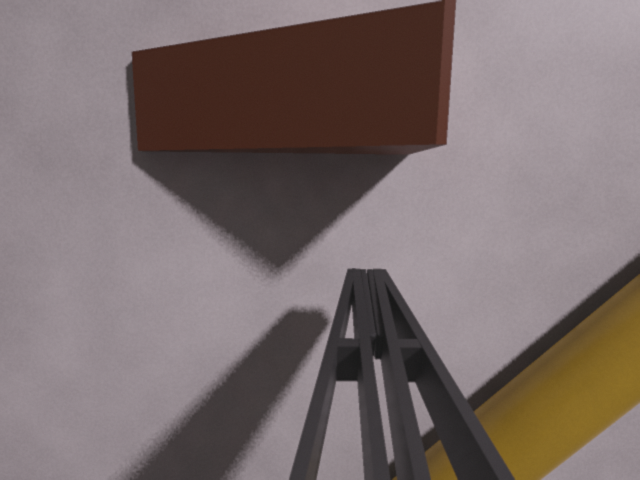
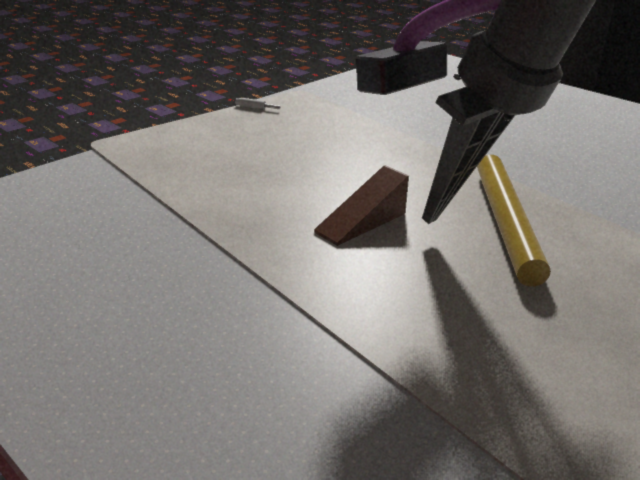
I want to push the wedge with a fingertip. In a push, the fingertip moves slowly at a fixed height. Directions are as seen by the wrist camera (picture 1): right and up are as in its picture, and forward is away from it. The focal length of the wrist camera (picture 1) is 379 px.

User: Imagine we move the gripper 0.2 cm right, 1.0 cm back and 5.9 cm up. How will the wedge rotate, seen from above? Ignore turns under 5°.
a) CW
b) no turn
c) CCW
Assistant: c

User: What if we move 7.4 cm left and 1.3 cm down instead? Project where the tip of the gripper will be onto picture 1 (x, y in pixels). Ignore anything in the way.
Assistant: (71, 333)

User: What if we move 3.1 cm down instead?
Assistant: (365, 403)

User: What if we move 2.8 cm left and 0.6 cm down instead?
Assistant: (255, 304)

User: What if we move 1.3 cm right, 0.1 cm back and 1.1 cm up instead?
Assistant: (418, 234)

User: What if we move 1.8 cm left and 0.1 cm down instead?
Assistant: (293, 282)
